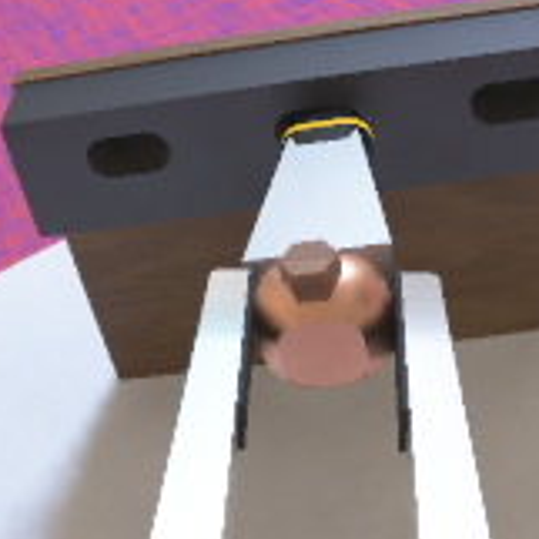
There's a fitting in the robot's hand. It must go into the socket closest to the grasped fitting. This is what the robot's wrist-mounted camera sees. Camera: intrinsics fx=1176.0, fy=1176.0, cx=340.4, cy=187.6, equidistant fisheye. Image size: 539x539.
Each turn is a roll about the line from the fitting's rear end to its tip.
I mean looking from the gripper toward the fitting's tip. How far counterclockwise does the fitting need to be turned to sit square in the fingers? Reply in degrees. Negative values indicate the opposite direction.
-10
